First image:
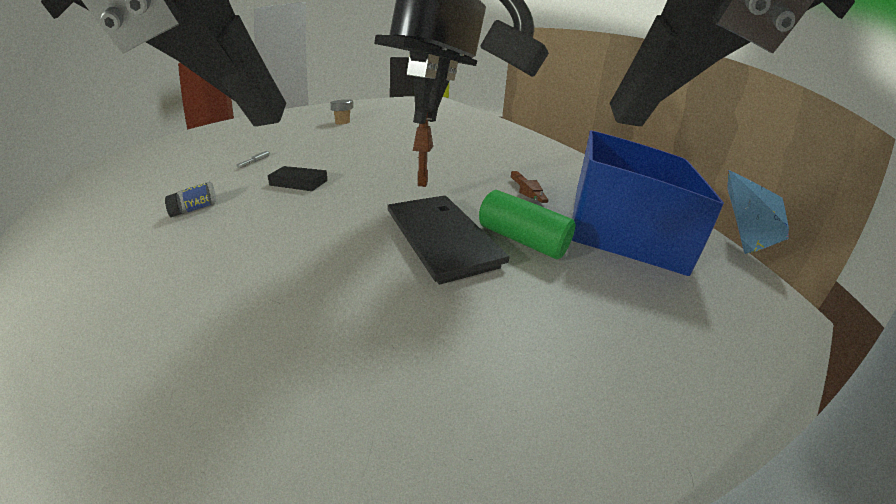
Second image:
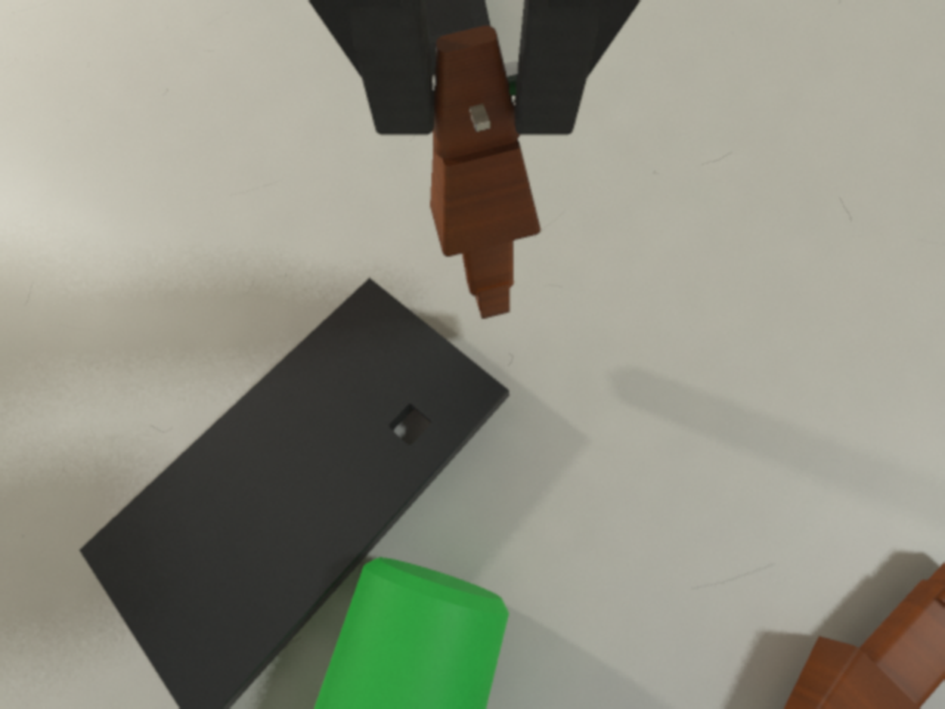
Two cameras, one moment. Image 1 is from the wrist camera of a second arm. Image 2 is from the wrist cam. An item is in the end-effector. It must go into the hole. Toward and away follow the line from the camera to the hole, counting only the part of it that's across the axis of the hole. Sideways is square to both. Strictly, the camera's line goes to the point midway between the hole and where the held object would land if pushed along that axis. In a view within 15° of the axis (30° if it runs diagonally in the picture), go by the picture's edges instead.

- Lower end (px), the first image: [422, 185]
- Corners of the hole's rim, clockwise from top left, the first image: [436, 207], [445, 205], [450, 209], [441, 211]
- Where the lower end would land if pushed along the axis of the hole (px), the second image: [494, 315]
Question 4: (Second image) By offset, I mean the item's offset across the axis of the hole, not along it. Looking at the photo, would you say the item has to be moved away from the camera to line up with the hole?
No
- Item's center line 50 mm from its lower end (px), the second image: [475, 130]
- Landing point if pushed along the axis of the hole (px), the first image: [422, 191]
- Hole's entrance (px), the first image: [443, 208]
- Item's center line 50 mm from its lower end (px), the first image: [423, 125]
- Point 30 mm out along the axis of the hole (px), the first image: [445, 171]
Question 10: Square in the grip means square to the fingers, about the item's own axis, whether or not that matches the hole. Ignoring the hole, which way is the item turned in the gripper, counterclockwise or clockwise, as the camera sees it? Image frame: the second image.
It's turned counterclockwise in the gripper.
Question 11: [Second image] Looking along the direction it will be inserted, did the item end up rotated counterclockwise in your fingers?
Yes
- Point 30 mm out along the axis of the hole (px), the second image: [371, 380]
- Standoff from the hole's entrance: 5.8 mm
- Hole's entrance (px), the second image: [409, 424]
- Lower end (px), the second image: [492, 304]
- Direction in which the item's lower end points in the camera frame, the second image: [0.08, 0.41, 0.91]
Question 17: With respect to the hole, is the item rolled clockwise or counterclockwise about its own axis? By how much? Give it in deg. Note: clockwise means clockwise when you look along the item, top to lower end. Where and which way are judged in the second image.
Clockwise, 34°
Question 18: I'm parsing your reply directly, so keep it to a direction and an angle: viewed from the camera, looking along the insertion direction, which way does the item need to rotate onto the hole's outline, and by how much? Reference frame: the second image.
counterclockwise 34°
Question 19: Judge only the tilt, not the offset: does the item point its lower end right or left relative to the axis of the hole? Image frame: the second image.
Left
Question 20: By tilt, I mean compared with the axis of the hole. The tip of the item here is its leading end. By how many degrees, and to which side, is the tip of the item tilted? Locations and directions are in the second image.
2° to the left
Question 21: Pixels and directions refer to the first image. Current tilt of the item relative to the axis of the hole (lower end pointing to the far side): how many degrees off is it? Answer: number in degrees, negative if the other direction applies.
-2
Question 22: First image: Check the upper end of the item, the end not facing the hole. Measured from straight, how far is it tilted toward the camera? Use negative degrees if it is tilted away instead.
-2°
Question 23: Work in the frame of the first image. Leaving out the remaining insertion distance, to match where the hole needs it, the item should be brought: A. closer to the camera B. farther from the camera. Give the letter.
A
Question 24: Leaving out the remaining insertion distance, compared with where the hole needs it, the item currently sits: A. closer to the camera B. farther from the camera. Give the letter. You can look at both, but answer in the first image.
B
